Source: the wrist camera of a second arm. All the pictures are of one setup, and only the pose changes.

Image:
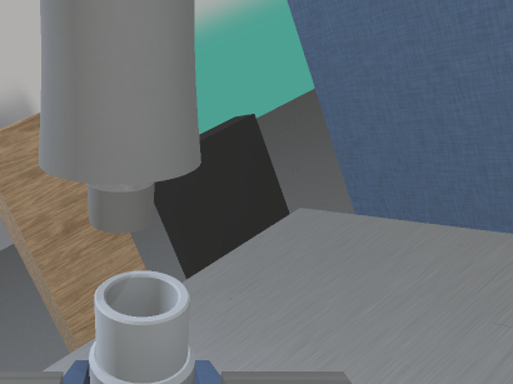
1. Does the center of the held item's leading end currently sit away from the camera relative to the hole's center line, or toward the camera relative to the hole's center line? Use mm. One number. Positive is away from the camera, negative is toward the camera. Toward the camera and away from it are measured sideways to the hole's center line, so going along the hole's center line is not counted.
3.5
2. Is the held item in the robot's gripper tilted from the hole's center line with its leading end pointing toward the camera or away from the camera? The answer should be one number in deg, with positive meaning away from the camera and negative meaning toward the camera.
0
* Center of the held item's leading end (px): (121, 220)
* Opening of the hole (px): (142, 293)

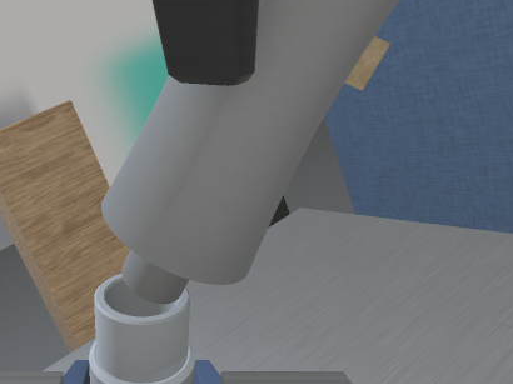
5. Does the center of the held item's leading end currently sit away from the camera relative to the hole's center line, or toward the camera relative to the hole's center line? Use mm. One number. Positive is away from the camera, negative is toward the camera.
0.1
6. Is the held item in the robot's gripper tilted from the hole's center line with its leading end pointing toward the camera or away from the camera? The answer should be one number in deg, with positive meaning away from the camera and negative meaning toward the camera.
4
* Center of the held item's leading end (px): (150, 282)
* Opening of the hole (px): (142, 293)

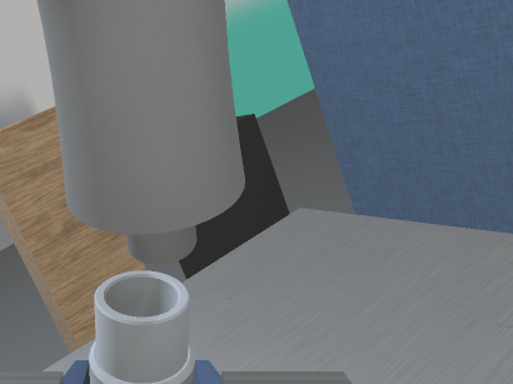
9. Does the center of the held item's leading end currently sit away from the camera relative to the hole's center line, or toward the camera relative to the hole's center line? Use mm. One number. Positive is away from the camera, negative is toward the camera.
-3.4
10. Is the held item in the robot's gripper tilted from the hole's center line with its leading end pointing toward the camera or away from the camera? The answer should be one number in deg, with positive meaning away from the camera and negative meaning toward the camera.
9
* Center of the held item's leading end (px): (162, 243)
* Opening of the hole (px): (142, 293)

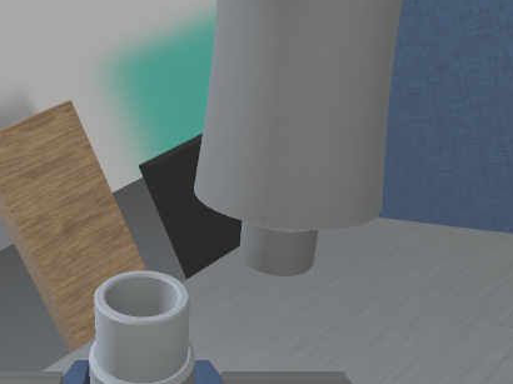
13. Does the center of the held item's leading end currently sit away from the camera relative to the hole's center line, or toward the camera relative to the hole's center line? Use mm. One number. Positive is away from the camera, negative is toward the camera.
-2.3
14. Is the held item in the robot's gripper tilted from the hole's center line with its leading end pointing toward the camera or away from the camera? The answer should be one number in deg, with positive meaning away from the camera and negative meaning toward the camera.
0
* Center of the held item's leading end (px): (275, 258)
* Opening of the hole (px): (142, 293)

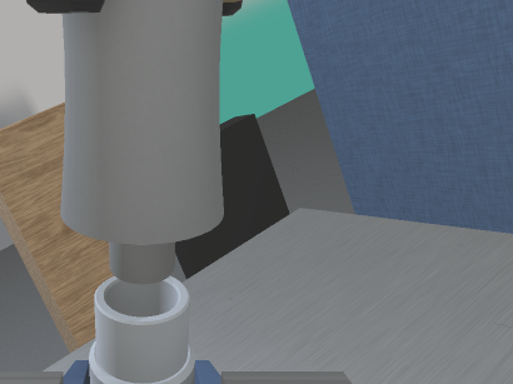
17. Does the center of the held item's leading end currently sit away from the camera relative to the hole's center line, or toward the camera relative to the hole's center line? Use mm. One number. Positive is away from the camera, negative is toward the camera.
0.0
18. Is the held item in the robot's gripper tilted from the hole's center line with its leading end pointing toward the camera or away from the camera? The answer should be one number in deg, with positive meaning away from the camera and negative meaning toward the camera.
0
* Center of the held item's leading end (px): (142, 267)
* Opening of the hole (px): (142, 293)

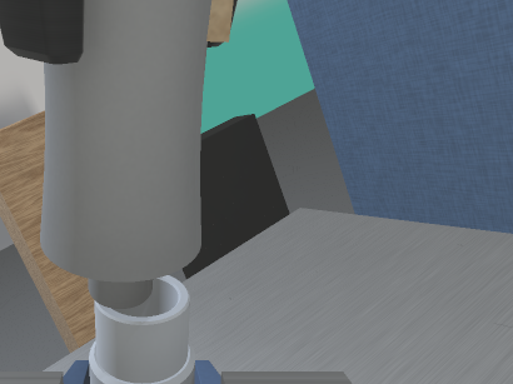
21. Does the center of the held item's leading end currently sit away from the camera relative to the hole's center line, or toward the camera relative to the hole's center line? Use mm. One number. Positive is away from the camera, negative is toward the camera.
0.3
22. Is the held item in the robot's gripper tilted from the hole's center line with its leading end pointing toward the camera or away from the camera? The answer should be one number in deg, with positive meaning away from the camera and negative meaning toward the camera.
5
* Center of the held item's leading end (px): (120, 289)
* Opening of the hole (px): (142, 293)

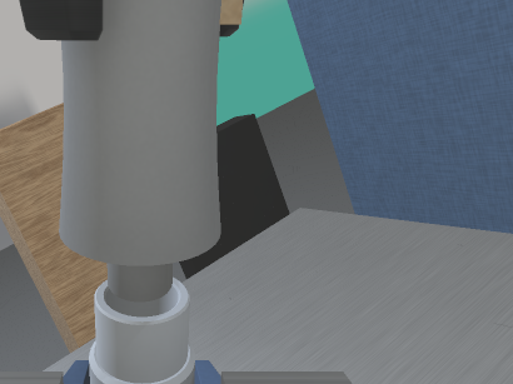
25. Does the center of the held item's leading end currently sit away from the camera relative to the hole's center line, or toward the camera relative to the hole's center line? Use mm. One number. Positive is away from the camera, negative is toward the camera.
-0.4
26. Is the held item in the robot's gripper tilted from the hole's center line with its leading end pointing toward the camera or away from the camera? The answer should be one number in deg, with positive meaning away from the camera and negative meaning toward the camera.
0
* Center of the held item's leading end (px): (140, 284)
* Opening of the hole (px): (142, 293)

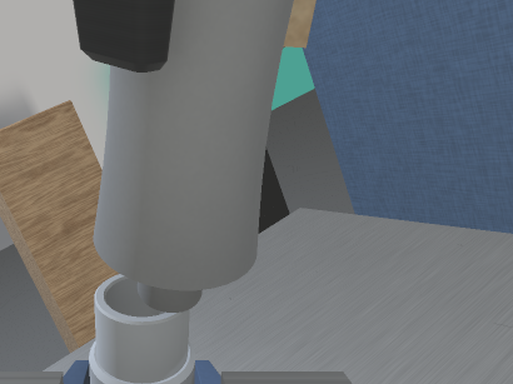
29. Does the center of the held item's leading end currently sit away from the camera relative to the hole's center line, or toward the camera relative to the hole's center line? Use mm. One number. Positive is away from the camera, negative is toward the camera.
-0.5
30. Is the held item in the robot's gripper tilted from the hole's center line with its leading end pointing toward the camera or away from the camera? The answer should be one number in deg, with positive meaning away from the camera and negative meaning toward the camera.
7
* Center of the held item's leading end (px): (169, 291)
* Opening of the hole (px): (142, 293)
